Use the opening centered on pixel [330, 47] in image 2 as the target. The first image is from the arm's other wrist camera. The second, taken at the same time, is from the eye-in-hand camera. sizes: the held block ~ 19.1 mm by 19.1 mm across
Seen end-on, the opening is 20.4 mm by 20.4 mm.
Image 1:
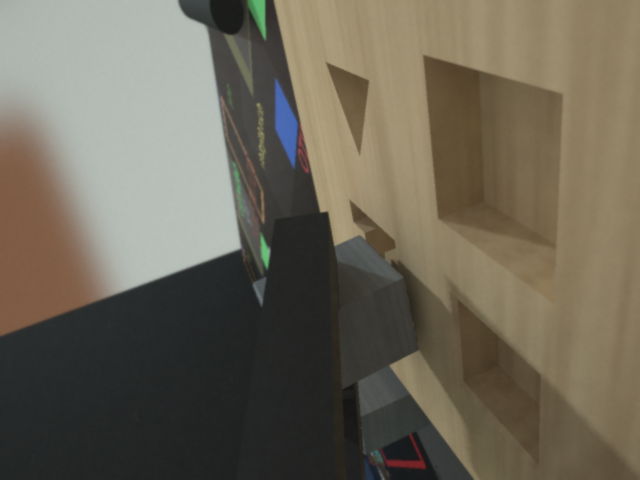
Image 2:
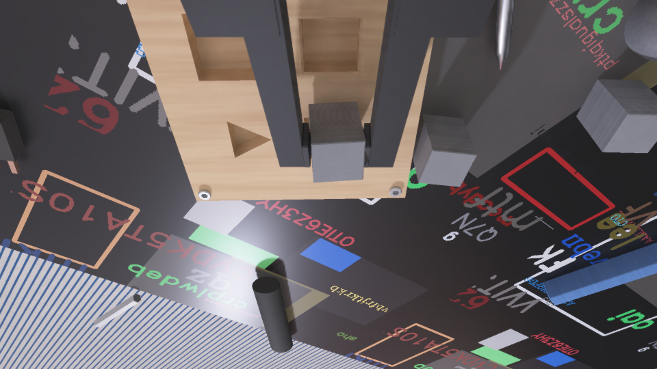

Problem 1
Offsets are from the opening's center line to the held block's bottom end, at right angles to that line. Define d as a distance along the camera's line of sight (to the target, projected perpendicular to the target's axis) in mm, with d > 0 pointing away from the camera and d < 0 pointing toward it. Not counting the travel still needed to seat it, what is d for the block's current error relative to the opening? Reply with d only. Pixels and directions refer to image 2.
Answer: 31
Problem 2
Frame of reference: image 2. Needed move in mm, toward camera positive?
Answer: 31 mm
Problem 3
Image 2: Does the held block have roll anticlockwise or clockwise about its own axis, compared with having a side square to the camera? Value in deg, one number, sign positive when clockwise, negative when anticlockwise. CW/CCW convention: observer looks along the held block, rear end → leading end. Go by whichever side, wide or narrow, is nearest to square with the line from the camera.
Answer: +7
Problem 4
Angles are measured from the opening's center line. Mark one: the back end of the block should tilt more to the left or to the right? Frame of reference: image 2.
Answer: left
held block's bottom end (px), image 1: (389, 290)
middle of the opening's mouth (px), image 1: (492, 379)
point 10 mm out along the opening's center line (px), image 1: (438, 405)
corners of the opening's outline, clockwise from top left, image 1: (453, 298), (536, 375), (534, 467), (460, 383)
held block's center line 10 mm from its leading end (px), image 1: (347, 310)
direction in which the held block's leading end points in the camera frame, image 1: [0.90, -0.40, 0.19]
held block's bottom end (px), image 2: (332, 122)
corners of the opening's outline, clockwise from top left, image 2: (300, 19), (360, 19), (358, 72), (304, 73)
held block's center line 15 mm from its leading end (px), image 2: (335, 145)
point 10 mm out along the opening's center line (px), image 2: (331, 61)
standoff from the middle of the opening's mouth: 3 mm
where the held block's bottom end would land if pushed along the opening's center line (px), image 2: (332, 118)
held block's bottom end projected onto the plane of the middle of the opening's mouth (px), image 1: (400, 286)
